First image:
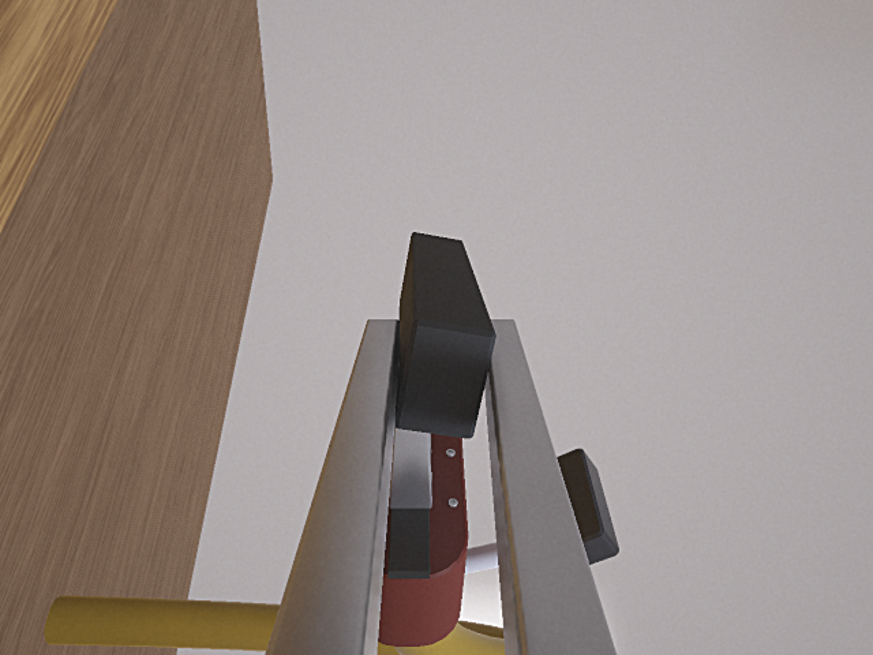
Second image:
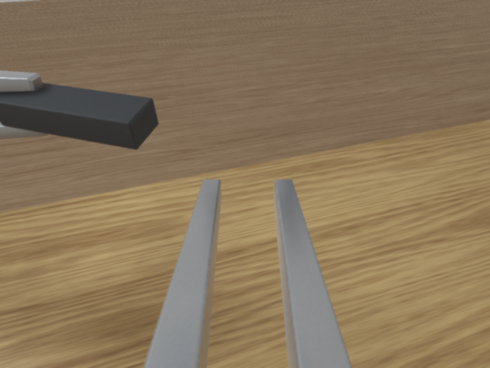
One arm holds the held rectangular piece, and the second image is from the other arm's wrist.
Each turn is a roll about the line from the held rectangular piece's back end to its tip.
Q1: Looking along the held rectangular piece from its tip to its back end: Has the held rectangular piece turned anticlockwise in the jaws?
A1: Yes
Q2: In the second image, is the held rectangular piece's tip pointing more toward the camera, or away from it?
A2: Toward
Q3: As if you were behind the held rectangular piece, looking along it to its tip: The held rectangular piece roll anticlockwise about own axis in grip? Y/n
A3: No
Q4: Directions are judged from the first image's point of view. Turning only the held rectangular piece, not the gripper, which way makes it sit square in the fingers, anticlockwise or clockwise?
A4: Anticlockwise
